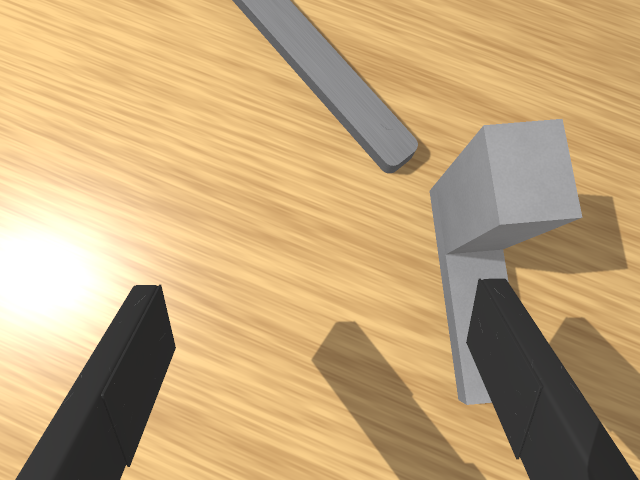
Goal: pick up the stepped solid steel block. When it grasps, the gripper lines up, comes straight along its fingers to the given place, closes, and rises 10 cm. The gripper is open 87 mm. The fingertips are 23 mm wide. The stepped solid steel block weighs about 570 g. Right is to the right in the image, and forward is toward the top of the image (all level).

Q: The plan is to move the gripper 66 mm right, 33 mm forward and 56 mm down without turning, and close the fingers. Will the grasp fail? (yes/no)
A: no
